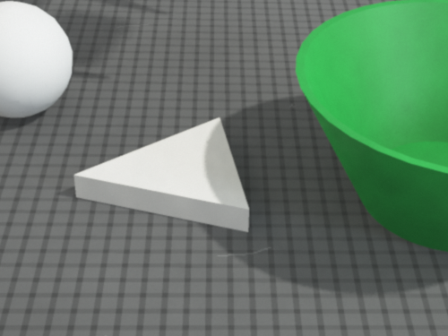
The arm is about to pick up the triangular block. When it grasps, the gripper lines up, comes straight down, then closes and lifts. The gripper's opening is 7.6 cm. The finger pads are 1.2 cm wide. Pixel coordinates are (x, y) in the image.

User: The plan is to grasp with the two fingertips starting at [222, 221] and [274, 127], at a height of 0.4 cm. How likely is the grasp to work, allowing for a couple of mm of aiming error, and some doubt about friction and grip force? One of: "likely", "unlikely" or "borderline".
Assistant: borderline
